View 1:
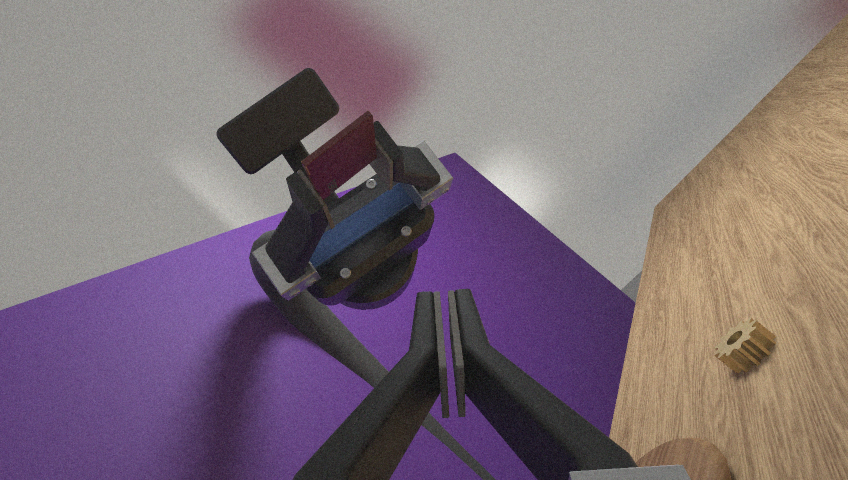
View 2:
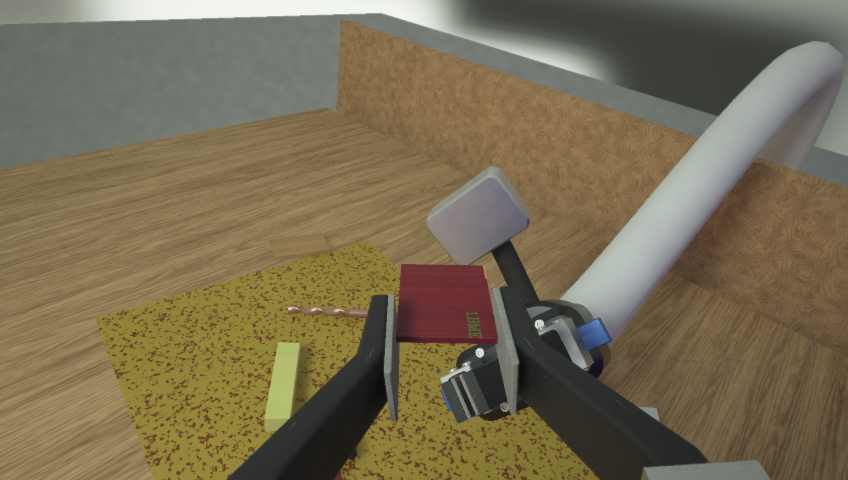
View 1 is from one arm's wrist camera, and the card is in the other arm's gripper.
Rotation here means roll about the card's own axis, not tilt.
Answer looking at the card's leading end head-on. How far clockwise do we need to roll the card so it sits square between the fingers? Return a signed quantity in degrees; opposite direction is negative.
5
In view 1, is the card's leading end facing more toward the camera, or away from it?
Toward
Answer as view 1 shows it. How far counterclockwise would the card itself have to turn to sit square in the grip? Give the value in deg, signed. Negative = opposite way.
-5
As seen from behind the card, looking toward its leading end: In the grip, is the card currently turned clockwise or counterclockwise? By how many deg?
Clockwise, 5 deg
